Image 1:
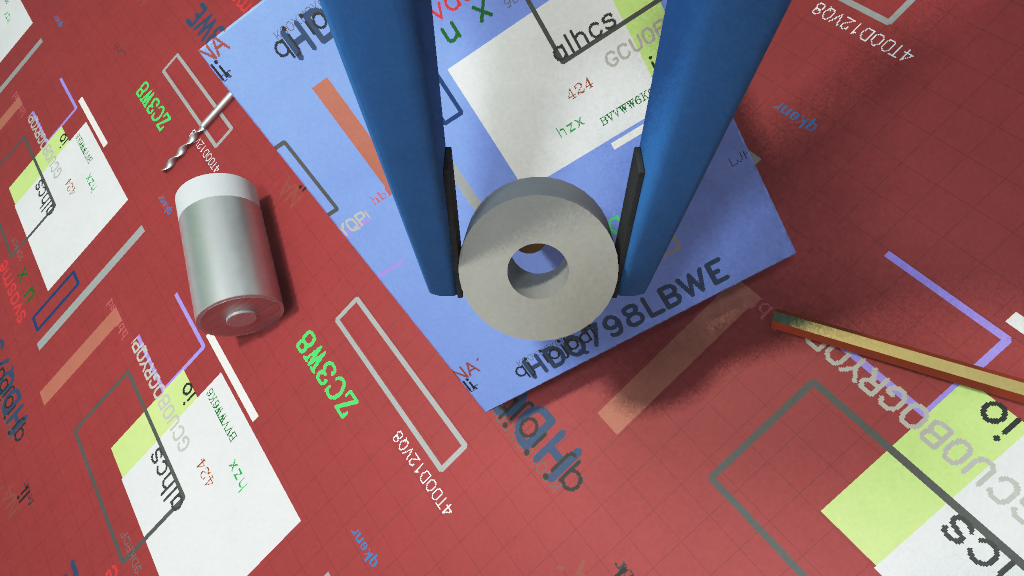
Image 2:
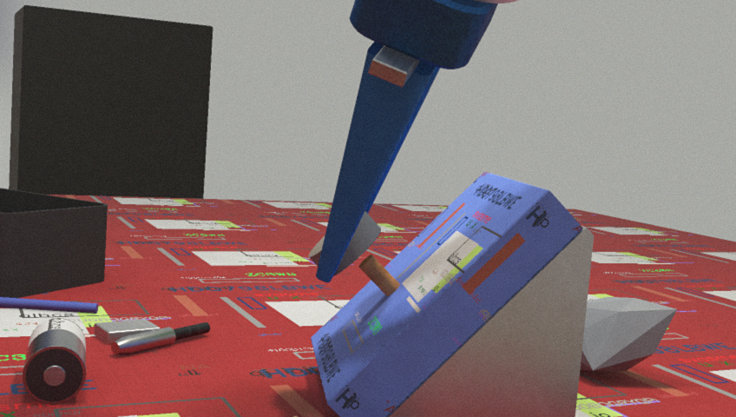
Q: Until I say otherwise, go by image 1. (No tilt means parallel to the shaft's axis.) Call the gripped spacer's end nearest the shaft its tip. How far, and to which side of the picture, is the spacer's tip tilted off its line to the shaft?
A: 2° to the right
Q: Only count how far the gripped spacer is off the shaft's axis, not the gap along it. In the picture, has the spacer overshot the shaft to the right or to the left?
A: It has overshot to the right.
